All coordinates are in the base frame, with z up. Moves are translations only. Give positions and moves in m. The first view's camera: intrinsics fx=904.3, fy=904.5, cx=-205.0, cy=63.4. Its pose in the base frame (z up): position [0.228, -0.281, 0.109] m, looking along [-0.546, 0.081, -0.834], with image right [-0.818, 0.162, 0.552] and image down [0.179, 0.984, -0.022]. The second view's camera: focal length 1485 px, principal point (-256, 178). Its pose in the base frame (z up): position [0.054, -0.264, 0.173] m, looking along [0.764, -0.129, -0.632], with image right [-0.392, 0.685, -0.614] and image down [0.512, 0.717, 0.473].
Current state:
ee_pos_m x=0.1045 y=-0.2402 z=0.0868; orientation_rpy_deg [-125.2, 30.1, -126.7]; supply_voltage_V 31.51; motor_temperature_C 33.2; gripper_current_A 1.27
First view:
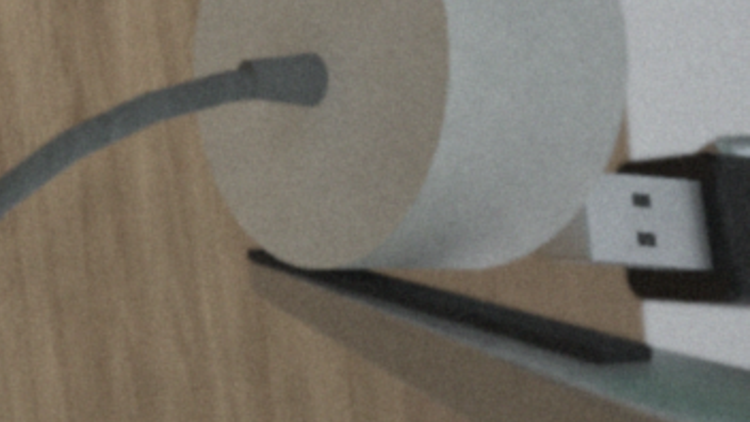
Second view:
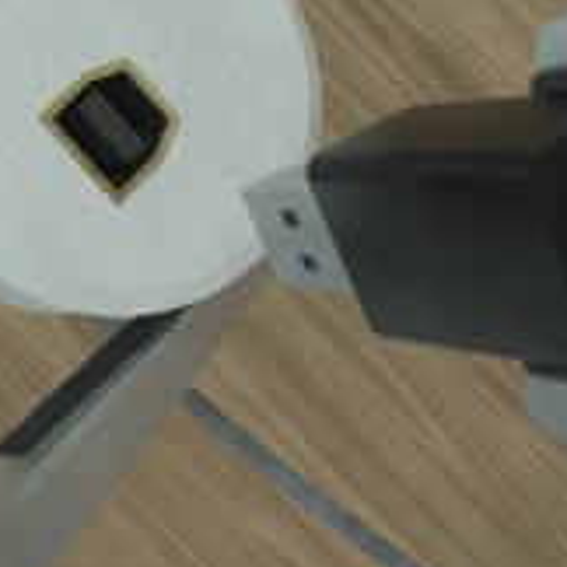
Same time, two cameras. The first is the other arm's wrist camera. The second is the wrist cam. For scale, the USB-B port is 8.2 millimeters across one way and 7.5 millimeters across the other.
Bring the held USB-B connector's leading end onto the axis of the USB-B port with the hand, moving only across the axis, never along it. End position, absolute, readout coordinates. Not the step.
x=0.1037 y=-0.2529 z=0.0899
